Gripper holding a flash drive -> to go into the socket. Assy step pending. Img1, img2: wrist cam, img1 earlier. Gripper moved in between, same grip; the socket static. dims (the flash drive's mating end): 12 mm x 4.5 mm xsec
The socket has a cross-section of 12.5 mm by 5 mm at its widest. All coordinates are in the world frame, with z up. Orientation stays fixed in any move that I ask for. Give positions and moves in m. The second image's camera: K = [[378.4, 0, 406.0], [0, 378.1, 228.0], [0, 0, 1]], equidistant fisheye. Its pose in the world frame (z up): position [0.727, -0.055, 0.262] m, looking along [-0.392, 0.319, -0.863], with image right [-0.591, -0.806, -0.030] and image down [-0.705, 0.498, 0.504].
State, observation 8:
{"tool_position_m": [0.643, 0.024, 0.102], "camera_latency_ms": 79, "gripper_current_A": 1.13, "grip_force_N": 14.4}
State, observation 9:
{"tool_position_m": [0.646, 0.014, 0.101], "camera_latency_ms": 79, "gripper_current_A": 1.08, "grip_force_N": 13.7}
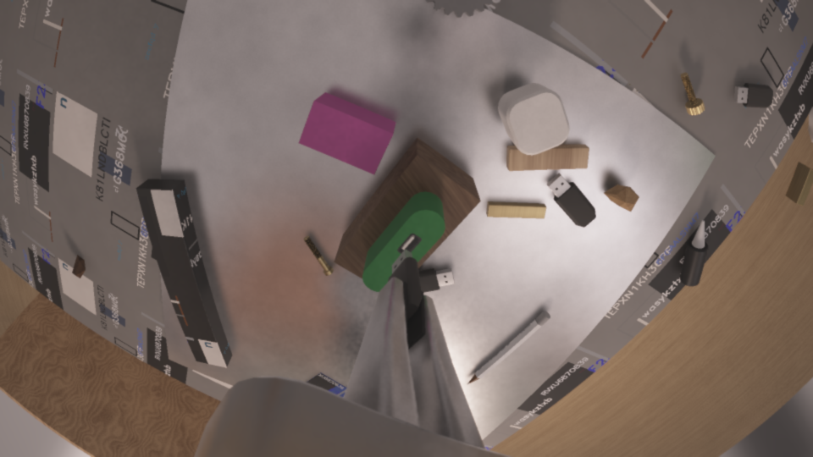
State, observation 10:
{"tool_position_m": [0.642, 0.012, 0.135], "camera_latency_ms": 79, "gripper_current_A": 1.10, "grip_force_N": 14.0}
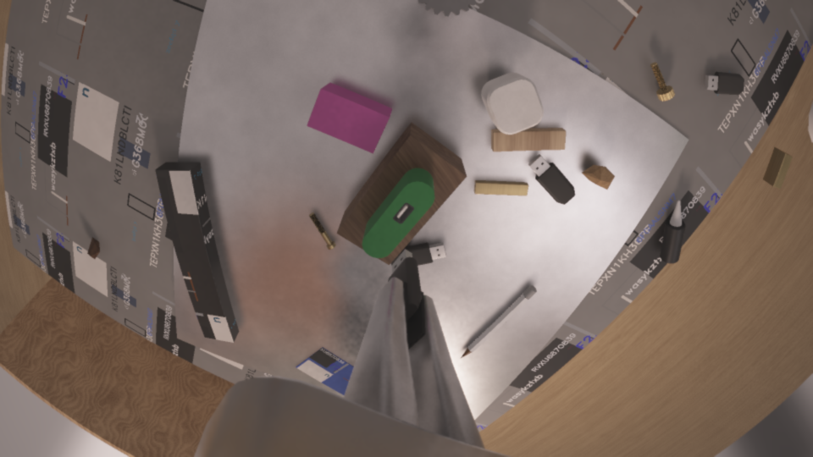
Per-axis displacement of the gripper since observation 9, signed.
[-0.004, -0.002, 0.034]
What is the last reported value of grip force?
14.0 N
